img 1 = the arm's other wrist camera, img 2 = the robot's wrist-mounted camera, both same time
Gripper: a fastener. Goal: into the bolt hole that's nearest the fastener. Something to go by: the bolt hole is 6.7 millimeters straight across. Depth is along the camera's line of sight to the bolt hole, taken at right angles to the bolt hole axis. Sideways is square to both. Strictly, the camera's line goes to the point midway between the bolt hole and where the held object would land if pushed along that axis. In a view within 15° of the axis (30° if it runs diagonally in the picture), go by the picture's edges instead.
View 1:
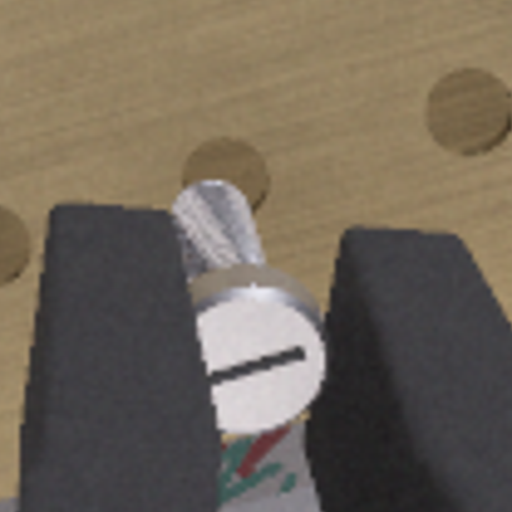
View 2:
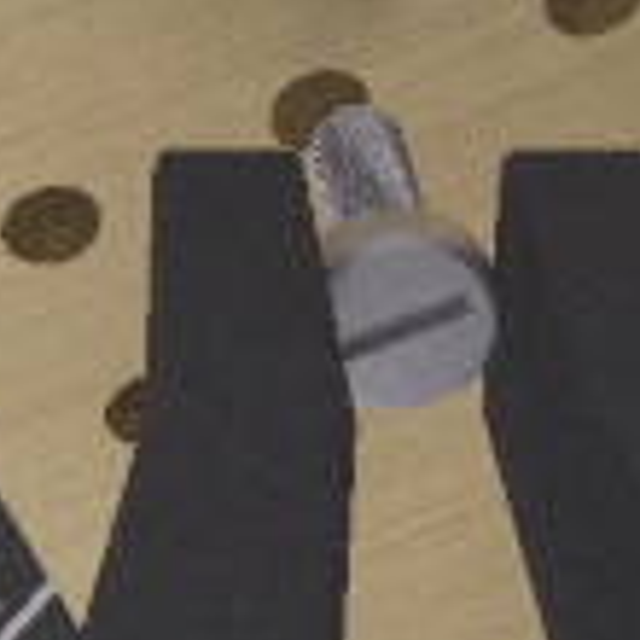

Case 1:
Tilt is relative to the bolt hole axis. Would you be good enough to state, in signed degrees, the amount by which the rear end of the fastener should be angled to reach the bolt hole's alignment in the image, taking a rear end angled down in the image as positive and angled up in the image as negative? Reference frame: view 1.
-13.5°

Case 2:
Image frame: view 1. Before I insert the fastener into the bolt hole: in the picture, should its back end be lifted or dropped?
Lifted

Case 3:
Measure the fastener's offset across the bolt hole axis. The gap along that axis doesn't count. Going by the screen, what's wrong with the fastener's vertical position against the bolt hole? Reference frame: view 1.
It's low

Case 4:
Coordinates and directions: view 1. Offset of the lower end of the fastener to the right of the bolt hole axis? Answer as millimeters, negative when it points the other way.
-1

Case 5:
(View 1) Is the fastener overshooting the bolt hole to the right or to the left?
left

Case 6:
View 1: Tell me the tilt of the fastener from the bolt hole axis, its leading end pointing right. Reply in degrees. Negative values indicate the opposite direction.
-7.3

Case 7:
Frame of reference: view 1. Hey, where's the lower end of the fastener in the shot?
(209, 213)

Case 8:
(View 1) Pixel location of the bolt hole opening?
(225, 180)

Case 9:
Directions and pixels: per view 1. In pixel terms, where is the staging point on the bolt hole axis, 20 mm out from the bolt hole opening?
(222, 236)

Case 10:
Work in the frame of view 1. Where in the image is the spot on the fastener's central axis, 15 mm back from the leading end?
(232, 306)

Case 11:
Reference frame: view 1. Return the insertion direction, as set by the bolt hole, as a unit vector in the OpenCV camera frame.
[0.12, -0.22, 0.97]

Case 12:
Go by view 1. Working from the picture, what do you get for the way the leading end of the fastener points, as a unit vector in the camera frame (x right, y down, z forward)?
[-0.01, -0.44, 0.90]

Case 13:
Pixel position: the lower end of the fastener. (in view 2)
(357, 145)

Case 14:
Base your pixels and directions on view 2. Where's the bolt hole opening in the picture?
(320, 111)

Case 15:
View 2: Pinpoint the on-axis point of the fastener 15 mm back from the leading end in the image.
(385, 256)

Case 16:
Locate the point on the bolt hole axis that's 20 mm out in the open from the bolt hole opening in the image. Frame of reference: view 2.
(399, 314)

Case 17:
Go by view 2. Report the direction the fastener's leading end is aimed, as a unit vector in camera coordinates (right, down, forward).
[-0.01, -0.44, 0.90]

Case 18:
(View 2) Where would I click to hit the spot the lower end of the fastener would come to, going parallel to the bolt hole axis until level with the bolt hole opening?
(336, 91)

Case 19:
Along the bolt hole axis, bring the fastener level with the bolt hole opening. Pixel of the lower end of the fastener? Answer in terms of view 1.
(210, 198)

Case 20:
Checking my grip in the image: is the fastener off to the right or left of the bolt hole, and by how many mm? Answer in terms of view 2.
Right, 1 mm

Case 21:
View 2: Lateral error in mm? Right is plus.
1 mm

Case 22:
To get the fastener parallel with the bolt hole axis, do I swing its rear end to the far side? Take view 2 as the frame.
Yes

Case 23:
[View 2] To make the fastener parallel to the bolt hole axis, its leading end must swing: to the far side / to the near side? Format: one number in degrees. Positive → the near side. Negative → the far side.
15.0
